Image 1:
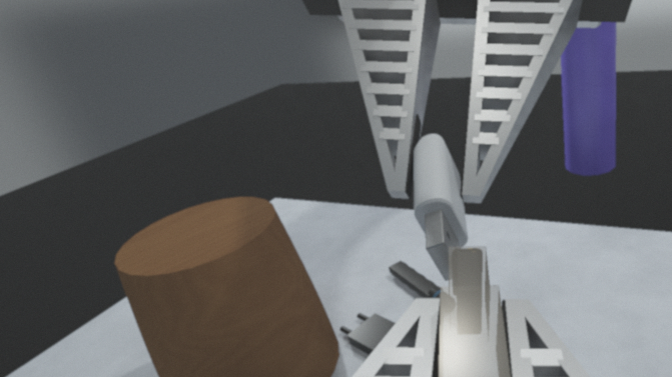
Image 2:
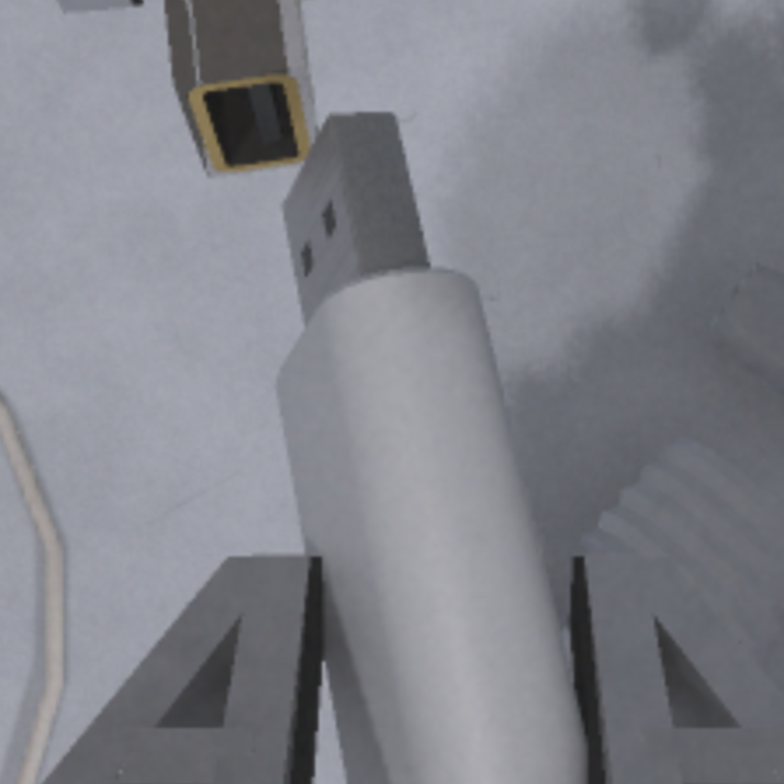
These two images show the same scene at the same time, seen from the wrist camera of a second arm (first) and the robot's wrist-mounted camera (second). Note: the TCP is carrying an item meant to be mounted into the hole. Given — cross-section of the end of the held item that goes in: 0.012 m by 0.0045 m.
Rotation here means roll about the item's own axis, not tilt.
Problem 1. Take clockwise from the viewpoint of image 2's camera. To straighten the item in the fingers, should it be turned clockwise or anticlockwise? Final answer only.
anticlockwise

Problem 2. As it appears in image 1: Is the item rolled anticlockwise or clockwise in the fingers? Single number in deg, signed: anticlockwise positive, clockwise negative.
19

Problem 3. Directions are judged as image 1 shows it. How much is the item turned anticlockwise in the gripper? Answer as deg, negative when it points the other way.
19

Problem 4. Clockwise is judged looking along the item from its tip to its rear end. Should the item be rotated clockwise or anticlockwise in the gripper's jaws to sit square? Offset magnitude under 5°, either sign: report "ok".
clockwise
